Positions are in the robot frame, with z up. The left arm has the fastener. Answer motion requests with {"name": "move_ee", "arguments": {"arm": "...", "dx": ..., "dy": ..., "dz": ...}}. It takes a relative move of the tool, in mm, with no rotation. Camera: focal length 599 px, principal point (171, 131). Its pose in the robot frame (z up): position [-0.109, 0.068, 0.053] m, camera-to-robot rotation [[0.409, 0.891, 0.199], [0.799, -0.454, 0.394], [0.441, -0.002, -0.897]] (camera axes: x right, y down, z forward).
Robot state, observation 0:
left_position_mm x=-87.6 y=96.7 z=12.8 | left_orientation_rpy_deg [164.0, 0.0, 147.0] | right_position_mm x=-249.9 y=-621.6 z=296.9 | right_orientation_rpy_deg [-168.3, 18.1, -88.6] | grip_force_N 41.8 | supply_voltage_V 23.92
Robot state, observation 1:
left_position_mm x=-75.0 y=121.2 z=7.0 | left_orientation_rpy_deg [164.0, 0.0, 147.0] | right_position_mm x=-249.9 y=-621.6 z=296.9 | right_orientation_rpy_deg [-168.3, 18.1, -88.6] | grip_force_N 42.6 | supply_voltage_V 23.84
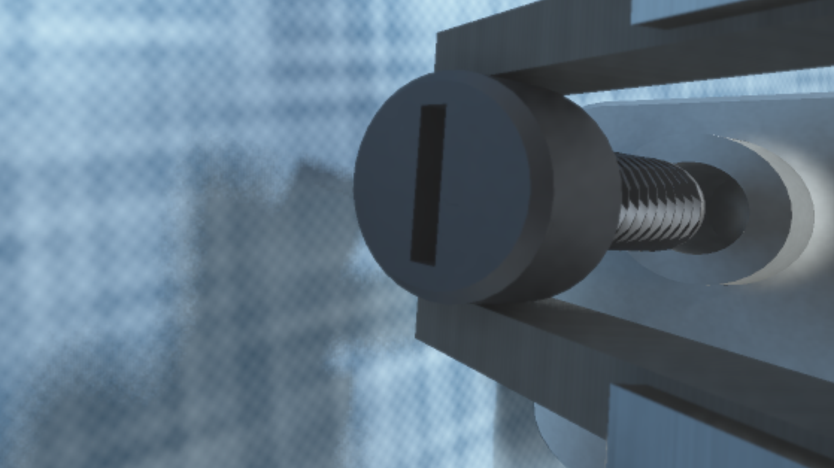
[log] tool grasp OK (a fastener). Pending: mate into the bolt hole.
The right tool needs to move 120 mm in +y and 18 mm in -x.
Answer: {"name": "move_ee", "arguments": {"arm": "right", "dx": -18.0, "dy": 120.0, "dz": 0.0}}
